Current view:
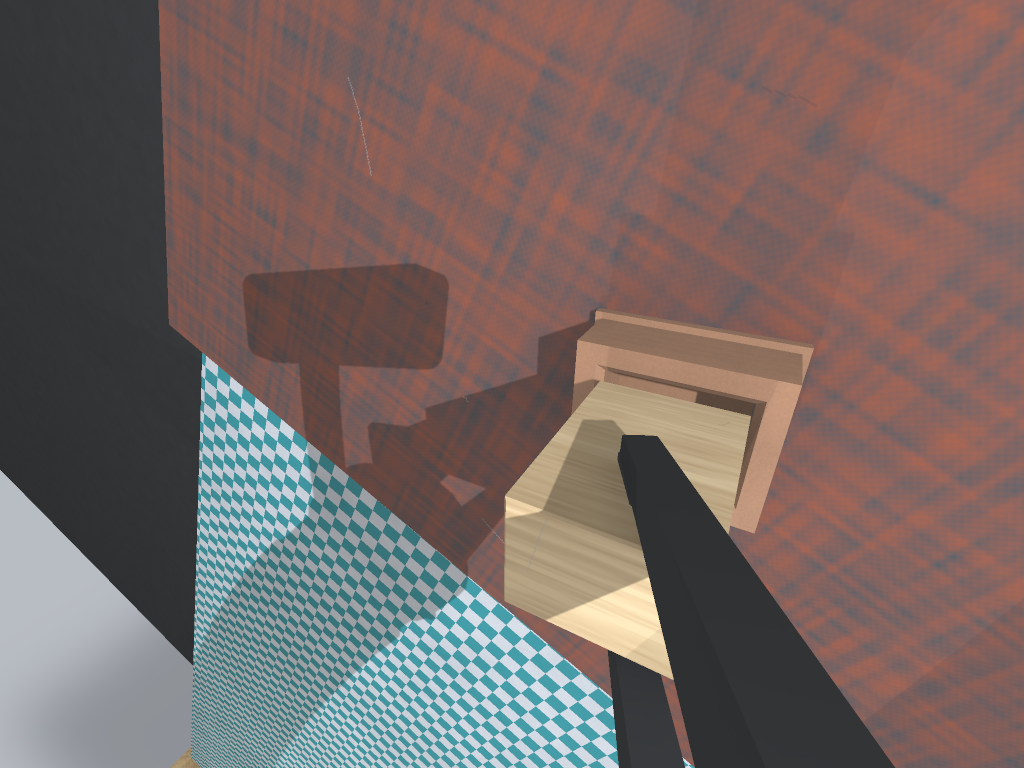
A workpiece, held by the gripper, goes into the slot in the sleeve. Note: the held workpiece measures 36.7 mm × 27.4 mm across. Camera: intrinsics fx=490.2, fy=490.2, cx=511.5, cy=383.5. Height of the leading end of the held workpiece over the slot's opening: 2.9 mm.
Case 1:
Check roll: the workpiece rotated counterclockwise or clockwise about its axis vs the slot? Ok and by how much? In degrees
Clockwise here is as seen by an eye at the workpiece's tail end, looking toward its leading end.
0.0 deg
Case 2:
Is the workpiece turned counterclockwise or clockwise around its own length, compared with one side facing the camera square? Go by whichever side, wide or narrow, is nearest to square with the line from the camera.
Counterclockwise
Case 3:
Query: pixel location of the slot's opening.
(665, 436)
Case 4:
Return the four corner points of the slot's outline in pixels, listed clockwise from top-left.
(602, 372), (755, 407), (729, 500), (593, 459)
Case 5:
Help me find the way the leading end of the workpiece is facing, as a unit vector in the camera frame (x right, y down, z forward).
[0.47, -0.40, 0.79]
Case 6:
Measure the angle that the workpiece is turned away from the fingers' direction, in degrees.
26.3 deg
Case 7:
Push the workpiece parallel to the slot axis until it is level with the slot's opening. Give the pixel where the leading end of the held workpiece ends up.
(665, 437)
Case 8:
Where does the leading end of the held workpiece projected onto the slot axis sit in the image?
(662, 441)
